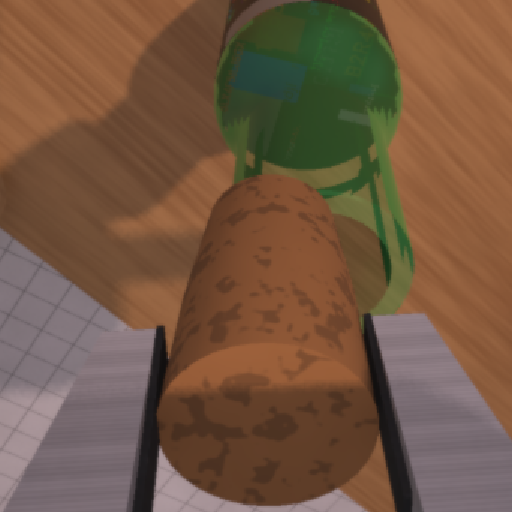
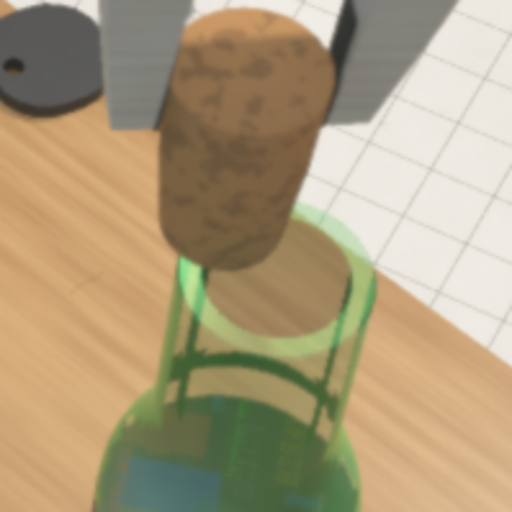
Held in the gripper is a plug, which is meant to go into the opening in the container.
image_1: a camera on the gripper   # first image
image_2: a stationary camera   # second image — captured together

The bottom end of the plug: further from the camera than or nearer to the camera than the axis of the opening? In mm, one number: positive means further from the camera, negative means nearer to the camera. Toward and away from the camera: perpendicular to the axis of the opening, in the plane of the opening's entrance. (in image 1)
-8
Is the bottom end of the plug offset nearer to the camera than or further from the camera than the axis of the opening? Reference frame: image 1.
Nearer
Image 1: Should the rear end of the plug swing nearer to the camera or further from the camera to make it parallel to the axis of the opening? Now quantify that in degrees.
0°
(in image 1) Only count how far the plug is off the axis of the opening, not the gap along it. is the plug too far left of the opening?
yes
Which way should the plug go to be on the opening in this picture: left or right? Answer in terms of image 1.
right
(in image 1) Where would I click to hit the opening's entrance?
(318, 272)
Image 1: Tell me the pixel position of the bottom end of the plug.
(271, 228)
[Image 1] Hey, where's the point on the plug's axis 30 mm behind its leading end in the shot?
(267, 410)
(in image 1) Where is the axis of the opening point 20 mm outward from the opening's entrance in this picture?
(325, 385)
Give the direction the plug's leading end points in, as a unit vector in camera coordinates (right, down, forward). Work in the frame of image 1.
[0.00, -0.42, 0.91]
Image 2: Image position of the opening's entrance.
(276, 276)
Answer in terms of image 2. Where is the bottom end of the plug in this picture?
(221, 221)
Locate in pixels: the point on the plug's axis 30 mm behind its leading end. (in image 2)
(248, 81)
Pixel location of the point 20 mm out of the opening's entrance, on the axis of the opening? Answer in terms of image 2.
(296, 186)
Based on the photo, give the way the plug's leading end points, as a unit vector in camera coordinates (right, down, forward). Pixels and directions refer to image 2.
[0.05, 0.59, 0.80]
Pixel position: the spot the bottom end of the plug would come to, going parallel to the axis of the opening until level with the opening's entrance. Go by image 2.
(219, 227)
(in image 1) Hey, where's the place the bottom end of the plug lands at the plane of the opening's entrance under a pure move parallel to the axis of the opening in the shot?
(271, 222)
